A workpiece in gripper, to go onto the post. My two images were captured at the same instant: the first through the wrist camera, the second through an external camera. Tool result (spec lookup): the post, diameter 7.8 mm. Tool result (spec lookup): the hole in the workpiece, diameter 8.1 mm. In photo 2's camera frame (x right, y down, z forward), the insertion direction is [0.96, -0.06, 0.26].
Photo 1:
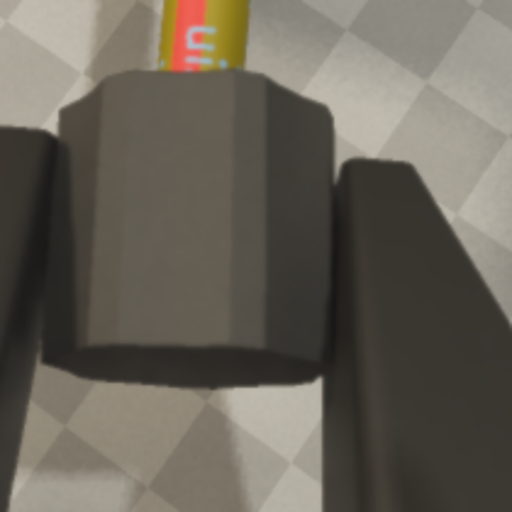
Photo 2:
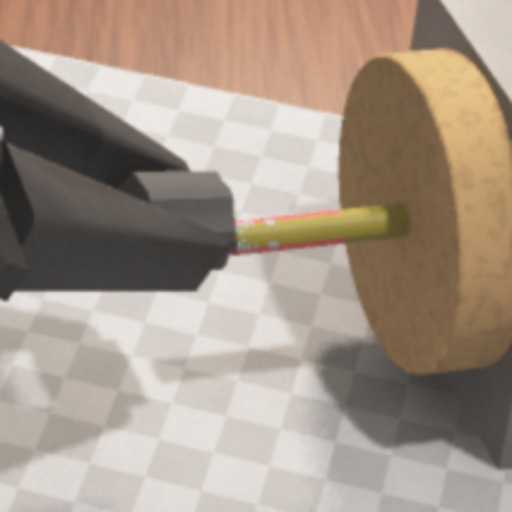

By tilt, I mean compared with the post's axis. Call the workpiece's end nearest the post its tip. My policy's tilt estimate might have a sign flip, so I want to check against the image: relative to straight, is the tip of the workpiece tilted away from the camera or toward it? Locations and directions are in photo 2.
The tip is tilted away from the camera.
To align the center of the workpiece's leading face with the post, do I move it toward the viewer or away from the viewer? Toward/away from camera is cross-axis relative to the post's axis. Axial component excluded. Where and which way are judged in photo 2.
away
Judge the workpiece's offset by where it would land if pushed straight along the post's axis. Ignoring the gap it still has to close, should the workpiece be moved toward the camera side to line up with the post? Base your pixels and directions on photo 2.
No
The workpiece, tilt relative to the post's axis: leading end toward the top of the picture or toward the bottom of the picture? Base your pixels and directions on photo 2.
down
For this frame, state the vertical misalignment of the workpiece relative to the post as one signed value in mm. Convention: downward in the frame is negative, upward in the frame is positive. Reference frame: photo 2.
+4.3 mm
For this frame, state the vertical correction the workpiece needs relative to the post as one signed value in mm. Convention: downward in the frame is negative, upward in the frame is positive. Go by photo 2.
-4.3 mm
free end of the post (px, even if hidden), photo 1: (198, 90)
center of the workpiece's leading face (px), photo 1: (195, 122)
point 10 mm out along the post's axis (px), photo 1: (188, 201)
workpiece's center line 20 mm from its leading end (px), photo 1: (188, 367)
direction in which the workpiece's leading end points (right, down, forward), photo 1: [0.04, -0.94, 0.33]
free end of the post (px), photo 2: (231, 238)
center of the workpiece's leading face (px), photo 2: (216, 221)
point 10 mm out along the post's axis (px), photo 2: (189, 243)
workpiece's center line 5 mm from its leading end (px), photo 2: (195, 221)
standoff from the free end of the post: 4.4 mm
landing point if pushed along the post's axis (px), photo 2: (234, 219)
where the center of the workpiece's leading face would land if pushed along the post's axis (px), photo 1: (200, 71)
